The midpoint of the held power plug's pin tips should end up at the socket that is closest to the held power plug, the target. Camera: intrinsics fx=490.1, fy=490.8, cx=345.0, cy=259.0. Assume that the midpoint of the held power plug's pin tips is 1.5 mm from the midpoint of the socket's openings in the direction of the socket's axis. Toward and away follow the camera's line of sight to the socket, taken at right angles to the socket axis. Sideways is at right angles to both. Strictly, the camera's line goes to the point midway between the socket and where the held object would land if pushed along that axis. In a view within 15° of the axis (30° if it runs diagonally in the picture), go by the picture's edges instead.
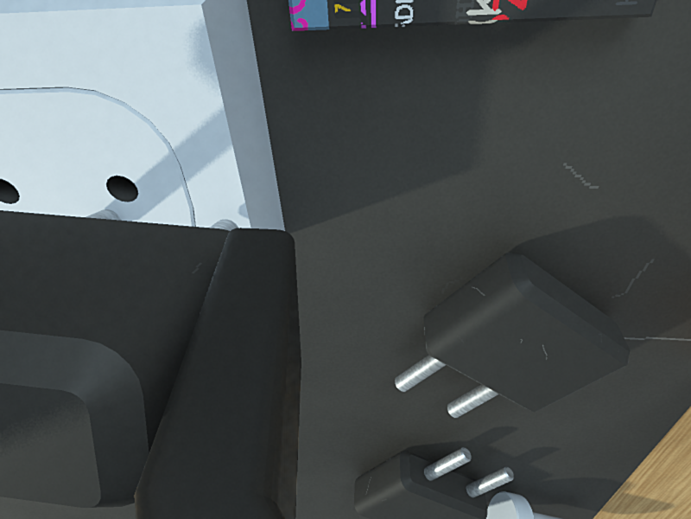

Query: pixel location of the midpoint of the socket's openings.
(62, 190)
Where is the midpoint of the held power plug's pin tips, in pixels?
(168, 226)
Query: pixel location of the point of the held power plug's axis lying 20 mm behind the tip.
(93, 272)
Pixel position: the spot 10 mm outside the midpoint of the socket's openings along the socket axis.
(27, 230)
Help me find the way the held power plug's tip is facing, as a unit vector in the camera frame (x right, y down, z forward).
[0.11, -0.33, 0.94]
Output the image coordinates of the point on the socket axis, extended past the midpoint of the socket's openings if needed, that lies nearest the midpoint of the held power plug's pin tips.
(57, 195)
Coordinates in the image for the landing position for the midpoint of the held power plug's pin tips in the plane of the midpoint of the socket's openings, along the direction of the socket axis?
(171, 221)
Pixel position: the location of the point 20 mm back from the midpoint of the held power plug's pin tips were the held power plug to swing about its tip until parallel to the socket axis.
(117, 323)
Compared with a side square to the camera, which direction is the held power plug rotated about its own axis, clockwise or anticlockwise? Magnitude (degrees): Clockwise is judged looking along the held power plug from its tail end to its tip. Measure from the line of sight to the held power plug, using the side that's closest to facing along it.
33° clockwise
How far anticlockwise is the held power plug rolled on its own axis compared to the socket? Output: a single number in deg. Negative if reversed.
-4
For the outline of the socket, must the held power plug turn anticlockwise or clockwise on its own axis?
Anticlockwise
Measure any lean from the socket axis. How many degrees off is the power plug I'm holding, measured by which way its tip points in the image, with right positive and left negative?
17°
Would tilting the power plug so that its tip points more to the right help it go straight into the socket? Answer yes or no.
no
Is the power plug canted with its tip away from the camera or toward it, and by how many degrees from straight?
Tip away from the camera, 14°
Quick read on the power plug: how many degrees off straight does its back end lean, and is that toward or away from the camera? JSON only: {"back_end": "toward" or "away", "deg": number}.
{"back_end": "toward", "deg": 14}
